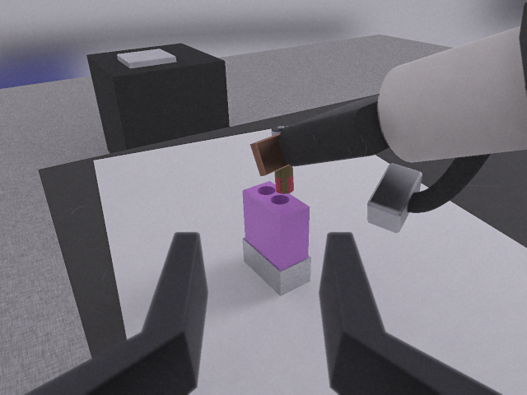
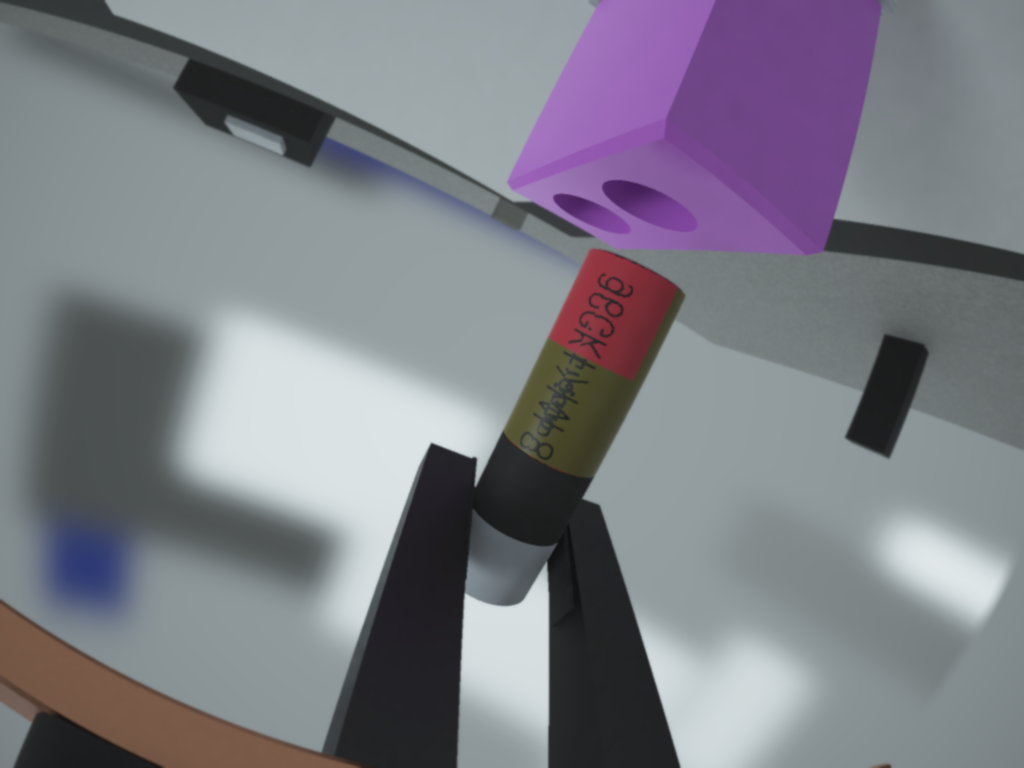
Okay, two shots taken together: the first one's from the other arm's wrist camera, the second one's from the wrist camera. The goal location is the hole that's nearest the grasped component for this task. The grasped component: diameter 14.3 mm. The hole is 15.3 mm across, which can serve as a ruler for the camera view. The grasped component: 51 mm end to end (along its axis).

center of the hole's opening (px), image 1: (279, 199)
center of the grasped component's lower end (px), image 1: (284, 190)
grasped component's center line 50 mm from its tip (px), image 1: (280, 128)
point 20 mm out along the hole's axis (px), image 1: (279, 177)
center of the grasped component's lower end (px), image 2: (638, 270)
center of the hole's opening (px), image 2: (649, 206)
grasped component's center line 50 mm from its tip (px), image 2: (483, 577)
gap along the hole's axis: 11 mm
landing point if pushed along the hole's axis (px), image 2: (668, 201)
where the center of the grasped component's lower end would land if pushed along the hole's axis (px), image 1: (285, 202)
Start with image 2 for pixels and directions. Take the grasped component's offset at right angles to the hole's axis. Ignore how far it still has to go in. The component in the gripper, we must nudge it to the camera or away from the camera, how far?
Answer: Away from the camera, 5 mm.
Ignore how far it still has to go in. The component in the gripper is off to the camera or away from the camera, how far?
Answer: To the camera, 5 mm.
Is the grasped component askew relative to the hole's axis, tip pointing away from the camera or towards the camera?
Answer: towards
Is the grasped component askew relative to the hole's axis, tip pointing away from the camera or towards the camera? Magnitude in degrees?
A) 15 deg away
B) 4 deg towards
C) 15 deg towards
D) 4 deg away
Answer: B
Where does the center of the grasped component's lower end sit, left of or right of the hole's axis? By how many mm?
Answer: right, 2 mm
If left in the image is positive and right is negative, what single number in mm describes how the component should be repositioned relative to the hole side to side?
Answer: +2 mm
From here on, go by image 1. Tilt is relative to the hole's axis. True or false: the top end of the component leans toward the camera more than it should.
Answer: False
